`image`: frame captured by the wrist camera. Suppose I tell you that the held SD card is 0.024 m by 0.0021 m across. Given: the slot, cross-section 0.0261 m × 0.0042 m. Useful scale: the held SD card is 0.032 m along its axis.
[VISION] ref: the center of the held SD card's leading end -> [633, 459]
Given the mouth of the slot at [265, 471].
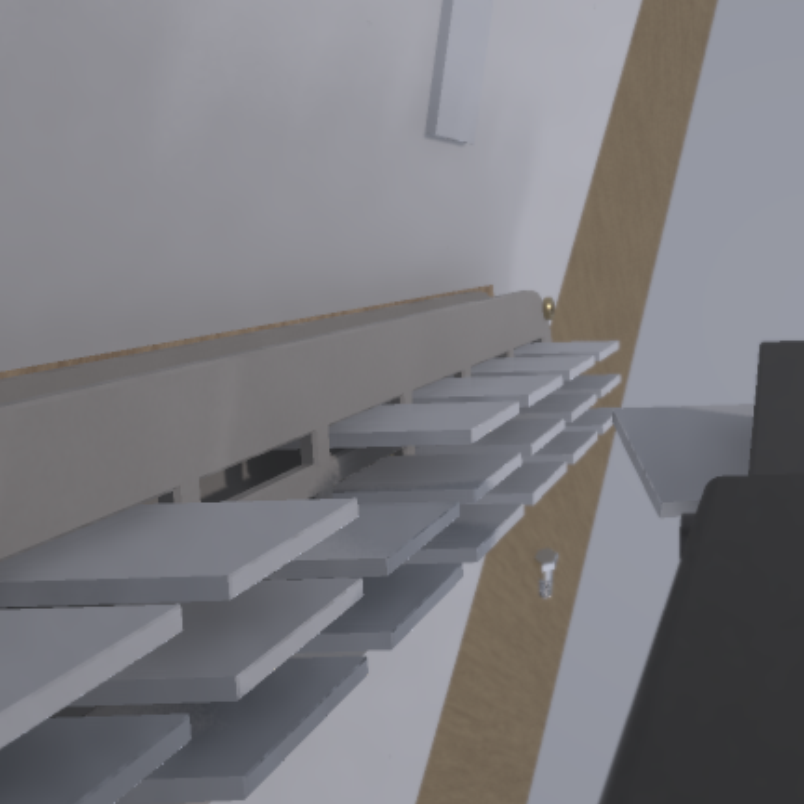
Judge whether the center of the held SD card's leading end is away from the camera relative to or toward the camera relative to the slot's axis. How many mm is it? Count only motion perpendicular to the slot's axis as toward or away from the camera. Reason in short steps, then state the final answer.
Leading end at [633, 459], slot at [265, 471]
Gap along the axis ≈ 44.4 mm
Pushed straight in, it lands at [279, 469]
Its miss has a component of 13.7 px away from the camera
Scale that way ≈ 4.19 px/mm
Offset = 13.7 / 4.19 = 3.3 mm
So: Away, 3.3 mm
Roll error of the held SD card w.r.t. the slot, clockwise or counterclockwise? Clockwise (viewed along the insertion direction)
Counterclockwise
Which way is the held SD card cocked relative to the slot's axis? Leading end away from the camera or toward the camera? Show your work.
If it were straight, the held SD card would be seen about 80° from end-on
It's seen about 105° from end-on
Its rear end leans 105 - 80 = 25° away from the camera, so its leading end points toward the camera
So: Toward
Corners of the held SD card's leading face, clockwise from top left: [612, 408], [660, 503], [658, 518], [611, 422]
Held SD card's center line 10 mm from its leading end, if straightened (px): [712, 457]
